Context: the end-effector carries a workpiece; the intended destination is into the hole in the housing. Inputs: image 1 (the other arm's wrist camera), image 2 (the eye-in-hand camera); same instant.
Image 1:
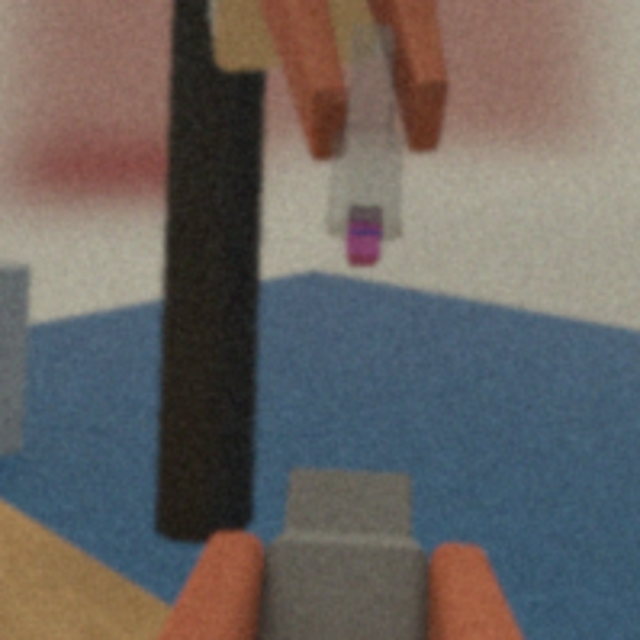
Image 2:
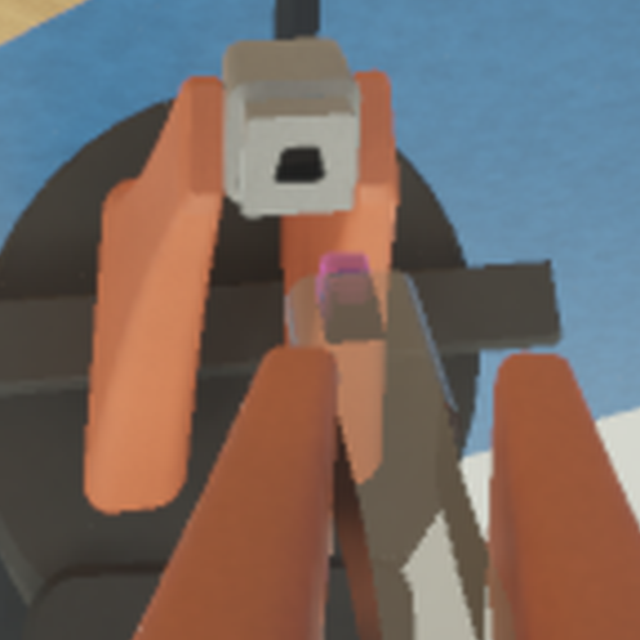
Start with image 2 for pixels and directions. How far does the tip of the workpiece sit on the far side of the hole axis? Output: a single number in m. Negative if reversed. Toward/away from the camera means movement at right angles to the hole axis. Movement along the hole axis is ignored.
-0.0029
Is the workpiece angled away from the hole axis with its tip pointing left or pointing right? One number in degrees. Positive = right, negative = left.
1.4
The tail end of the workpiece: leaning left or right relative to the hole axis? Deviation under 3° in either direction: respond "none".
none
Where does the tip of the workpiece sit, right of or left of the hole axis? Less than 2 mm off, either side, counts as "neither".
neither
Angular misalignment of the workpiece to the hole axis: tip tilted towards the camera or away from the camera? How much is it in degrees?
towards, 2.7°
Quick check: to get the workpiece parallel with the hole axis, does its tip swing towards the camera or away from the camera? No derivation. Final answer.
away
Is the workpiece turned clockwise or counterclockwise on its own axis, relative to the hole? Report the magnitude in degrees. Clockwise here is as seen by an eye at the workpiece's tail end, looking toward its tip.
clockwise, 0.2°
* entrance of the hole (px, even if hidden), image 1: (349, 493)
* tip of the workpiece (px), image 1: (362, 260)
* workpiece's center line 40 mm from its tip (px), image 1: (372, 47)
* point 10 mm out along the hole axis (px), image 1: (354, 397)
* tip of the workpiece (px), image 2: (343, 269)
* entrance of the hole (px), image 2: (300, 164)
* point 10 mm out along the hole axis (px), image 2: (311, 205)
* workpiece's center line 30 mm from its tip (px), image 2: (410, 545)
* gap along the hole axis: 0.0299 m
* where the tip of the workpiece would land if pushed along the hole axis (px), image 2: (303, 134)
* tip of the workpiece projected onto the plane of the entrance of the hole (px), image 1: (349, 507)
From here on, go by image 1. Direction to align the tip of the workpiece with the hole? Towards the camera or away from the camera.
towards
